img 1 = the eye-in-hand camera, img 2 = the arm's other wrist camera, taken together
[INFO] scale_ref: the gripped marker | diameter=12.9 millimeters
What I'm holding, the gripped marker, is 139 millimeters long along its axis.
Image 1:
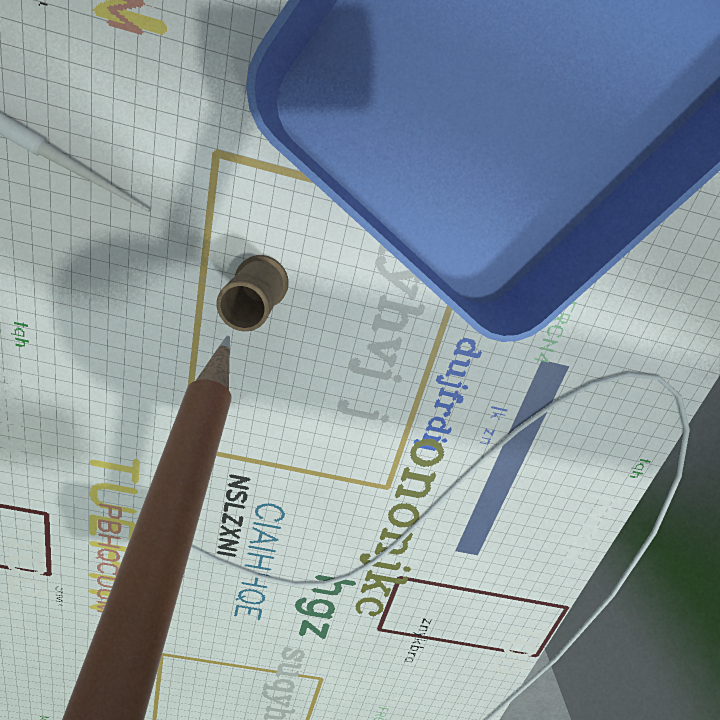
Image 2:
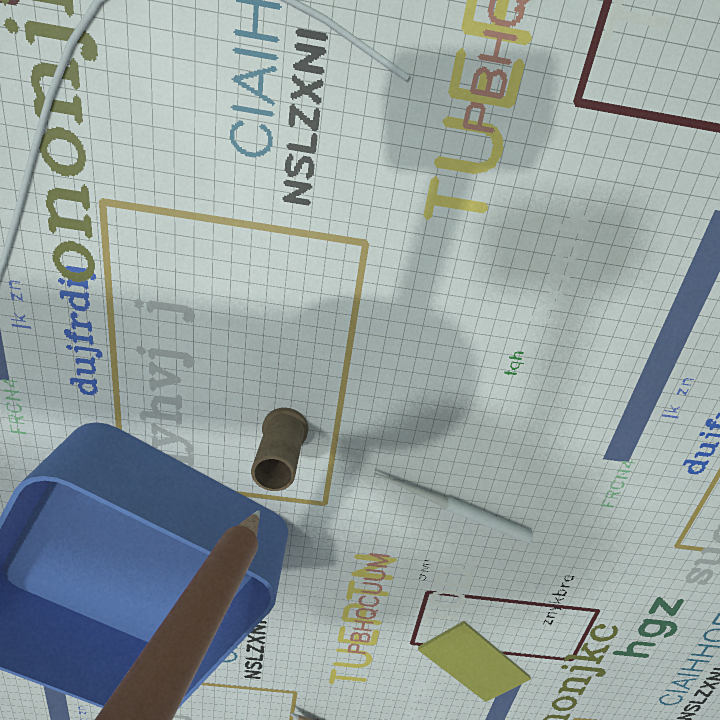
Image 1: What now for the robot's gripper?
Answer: Tilt the gripped marker's tail end 19° up in the image, pivoting on its leading end. Shift the gripped marker 2 mm up in the image. Then slide it straight in.
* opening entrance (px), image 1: [242, 307]
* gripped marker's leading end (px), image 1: [227, 337]
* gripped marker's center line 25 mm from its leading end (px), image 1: [210, 392]
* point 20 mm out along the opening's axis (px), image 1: [228, 325]
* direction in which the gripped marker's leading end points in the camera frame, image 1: [0.00, -0.69, 0.73]
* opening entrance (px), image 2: [273, 474]
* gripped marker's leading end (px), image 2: [258, 511]
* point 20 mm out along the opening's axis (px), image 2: [264, 505]
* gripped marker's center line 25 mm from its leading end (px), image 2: [240, 542]
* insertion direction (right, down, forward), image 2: [0.00, -0.41, 0.91]
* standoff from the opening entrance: 26 mm
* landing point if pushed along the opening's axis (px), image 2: [270, 470]
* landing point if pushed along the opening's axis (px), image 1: [245, 312]

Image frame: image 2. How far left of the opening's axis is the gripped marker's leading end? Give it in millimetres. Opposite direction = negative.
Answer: 2

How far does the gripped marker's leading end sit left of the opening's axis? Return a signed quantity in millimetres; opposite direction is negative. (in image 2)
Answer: 2

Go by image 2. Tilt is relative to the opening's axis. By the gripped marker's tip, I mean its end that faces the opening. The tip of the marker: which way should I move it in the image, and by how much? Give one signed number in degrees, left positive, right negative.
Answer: 7°
